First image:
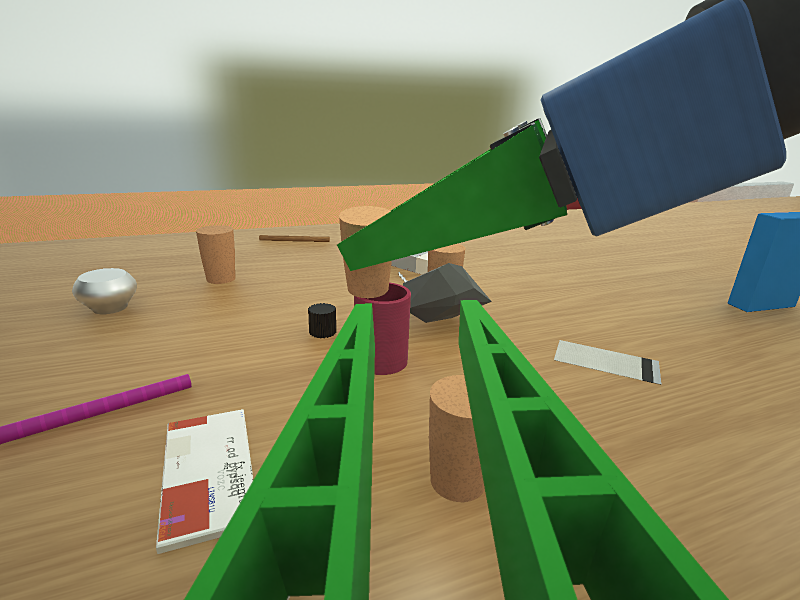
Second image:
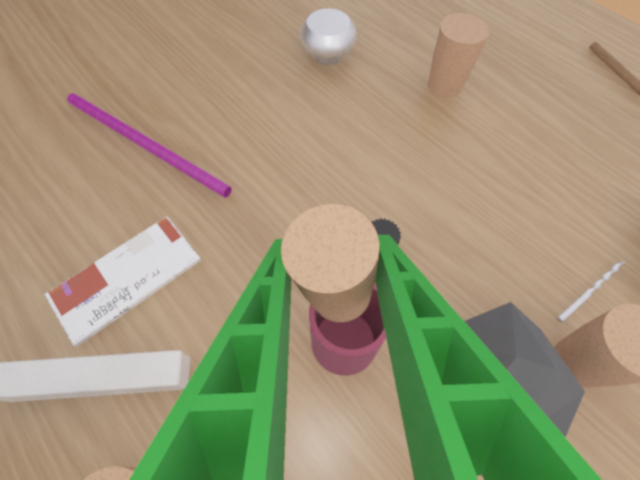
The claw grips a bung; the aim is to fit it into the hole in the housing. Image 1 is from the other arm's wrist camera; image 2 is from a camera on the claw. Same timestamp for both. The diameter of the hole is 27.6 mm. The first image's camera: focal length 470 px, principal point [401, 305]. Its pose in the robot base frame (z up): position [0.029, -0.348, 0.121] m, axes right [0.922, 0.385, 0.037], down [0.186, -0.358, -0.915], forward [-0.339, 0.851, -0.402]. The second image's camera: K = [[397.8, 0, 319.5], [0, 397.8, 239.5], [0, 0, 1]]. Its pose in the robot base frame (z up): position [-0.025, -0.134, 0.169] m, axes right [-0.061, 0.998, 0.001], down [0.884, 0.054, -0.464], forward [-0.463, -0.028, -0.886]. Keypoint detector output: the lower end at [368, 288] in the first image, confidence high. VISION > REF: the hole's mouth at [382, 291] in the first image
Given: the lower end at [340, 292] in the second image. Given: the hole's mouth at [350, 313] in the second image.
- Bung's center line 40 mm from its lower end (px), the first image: [366, 219]
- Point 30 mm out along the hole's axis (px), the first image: [383, 240]
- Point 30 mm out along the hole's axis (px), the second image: [357, 284]
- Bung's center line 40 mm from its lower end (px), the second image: [330, 249]
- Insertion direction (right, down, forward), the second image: [0.00, 0.46, 0.89]
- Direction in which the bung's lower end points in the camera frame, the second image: [0.12, 0.44, 0.89]
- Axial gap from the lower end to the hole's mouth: 2.5 mm
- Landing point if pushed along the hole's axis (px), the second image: [340, 295]
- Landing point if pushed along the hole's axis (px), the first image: [368, 292]
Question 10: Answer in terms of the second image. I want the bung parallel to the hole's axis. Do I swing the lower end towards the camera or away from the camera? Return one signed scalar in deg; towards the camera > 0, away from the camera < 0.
3
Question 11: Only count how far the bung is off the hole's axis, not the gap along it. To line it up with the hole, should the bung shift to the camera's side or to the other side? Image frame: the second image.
the camera's side
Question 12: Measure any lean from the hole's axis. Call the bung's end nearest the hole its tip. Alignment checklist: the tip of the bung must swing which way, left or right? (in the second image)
left
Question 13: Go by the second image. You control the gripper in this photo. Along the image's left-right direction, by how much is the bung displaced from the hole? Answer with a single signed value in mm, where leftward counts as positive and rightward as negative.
+5.0 mm
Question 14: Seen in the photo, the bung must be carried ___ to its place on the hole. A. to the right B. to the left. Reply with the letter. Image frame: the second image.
A
